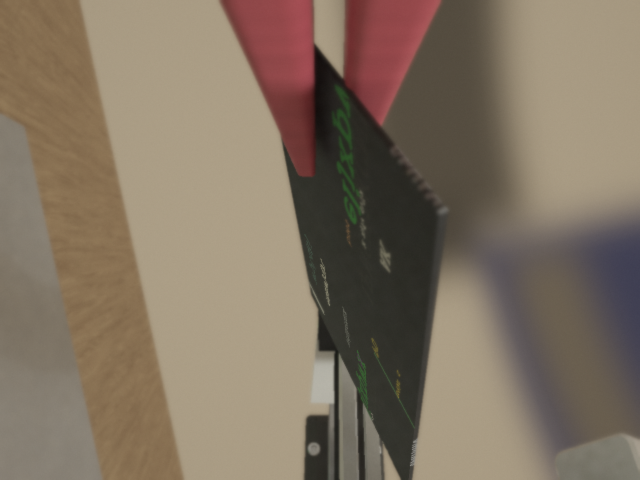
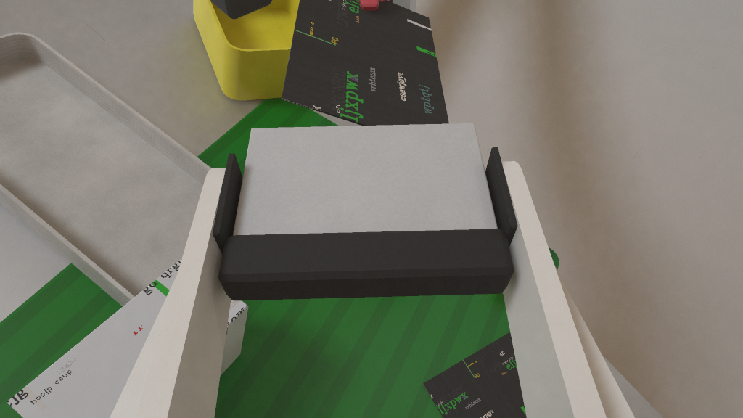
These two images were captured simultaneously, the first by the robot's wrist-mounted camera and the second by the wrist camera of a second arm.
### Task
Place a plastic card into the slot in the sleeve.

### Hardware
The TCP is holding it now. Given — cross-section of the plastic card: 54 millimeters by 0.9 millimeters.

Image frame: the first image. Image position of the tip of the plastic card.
(354, 380)
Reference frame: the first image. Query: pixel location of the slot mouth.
(359, 399)
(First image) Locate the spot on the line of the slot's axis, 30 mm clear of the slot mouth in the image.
(367, 340)
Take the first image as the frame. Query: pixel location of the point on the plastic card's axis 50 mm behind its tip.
(341, 250)
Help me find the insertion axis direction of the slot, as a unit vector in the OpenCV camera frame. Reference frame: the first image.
[0.01, 0.62, 0.78]
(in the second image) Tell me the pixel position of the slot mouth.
(363, 136)
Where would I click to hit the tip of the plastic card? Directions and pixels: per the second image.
(372, 128)
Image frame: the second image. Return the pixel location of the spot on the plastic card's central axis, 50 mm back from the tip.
(370, 39)
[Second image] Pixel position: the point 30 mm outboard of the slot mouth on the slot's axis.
(361, 69)
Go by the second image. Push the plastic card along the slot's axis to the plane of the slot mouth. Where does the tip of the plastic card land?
(373, 140)
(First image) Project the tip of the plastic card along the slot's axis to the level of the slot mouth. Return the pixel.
(353, 389)
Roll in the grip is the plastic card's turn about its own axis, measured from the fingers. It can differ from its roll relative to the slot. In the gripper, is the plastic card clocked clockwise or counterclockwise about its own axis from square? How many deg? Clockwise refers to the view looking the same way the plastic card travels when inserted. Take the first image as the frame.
Counterclockwise, 23°
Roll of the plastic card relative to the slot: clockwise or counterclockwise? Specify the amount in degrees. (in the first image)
Counterclockwise, 23°
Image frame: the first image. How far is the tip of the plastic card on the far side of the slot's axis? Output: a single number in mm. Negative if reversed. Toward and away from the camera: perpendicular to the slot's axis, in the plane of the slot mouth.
2
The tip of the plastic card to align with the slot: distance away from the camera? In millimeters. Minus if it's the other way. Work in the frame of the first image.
-2
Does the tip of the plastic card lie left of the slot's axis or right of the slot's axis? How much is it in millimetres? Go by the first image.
Left, 2 mm
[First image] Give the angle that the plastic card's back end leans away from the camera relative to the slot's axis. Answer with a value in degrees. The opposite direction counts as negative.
0
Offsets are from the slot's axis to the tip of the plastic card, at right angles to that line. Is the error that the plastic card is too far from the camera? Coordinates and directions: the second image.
Yes
